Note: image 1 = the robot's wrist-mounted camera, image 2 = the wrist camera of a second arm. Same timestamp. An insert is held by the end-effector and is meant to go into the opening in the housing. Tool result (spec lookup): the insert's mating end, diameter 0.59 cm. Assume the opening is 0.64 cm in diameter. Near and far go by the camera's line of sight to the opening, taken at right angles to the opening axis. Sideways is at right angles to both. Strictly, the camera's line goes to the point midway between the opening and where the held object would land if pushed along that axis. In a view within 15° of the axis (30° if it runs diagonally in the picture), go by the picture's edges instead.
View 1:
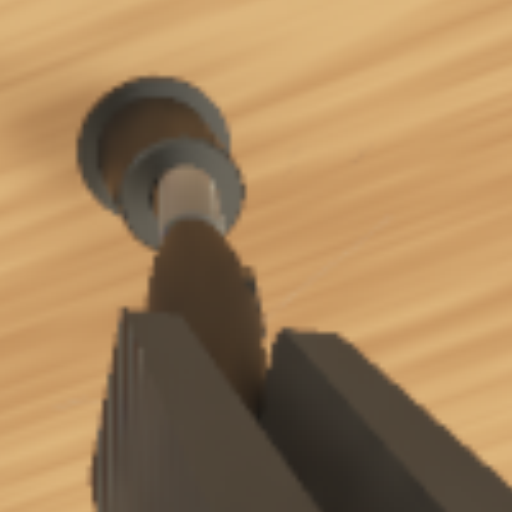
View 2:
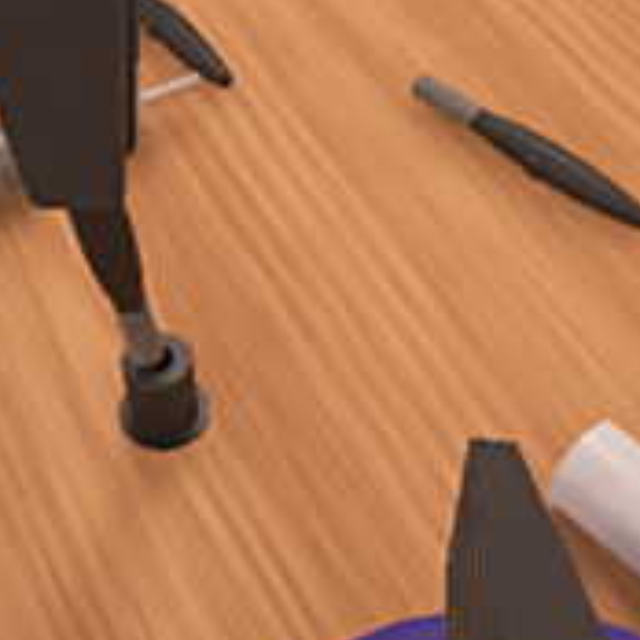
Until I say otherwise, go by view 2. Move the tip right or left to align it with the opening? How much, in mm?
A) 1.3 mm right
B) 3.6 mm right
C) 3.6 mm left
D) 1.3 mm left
A
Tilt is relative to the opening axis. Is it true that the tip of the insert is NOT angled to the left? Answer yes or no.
yes
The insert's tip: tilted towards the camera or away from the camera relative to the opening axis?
away
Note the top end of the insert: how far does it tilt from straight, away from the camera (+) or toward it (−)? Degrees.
-10°
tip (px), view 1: (186, 194)
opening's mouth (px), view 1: (182, 197)
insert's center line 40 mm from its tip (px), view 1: (204, 332)
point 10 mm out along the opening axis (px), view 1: (204, 233)
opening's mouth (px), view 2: (156, 358)
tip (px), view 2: (147, 351)
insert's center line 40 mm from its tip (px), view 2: (100, 222)
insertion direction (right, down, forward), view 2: [0.00, 0.67, 0.75]
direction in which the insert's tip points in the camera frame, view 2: [0.06, 0.52, 0.85]
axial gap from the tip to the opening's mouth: 2.4 mm
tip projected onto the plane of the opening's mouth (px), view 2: (148, 360)
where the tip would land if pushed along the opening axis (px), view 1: (181, 186)
